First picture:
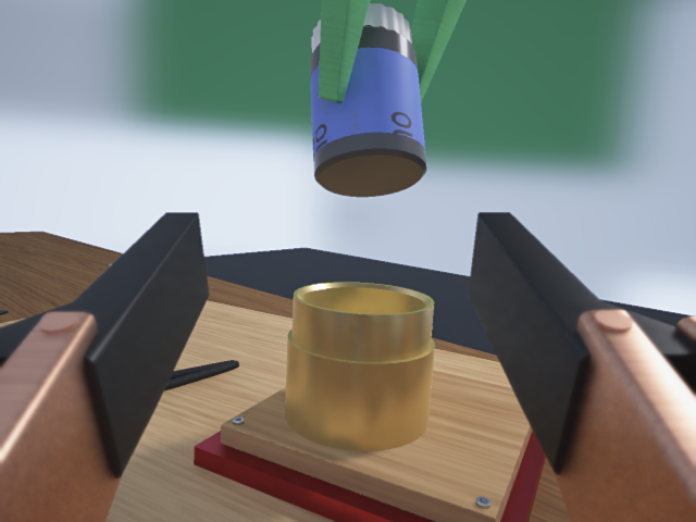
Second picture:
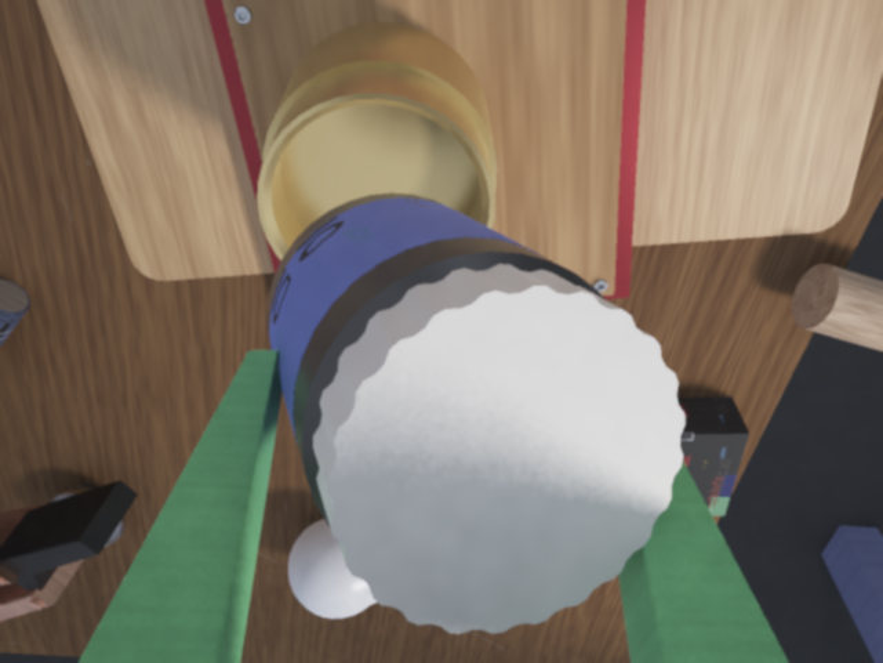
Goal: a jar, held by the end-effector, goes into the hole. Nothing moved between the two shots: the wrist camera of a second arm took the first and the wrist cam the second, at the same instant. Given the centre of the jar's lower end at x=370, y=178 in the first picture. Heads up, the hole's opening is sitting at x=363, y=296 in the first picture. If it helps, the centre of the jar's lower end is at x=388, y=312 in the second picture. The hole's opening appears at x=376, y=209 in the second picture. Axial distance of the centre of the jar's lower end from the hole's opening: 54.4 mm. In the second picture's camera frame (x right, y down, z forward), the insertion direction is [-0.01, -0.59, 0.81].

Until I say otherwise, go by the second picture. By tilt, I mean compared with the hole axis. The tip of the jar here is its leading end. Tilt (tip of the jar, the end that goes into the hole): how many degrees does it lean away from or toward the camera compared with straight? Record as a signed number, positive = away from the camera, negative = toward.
20°
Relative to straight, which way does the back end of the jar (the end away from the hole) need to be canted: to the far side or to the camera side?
Far side
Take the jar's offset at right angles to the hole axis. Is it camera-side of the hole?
Yes.
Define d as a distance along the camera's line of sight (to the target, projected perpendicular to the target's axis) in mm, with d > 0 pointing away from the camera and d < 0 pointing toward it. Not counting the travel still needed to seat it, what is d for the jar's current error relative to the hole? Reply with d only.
-4.0
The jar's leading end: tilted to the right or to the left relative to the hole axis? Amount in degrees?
left, 13°
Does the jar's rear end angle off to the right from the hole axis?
yes
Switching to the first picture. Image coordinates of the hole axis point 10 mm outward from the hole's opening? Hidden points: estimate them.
x=364, y=275
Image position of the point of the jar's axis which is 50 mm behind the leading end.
x=364, y=82
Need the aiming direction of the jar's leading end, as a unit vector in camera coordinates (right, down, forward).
[0.05, 0.97, -0.24]
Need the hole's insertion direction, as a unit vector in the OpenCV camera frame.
[-0.05, 0.99, 0.16]
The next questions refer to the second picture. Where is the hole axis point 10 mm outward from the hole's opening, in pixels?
x=374, y=227
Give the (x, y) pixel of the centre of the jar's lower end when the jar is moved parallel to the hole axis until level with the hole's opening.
x=396, y=198
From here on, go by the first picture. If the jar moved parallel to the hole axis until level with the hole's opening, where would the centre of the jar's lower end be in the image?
x=363, y=293
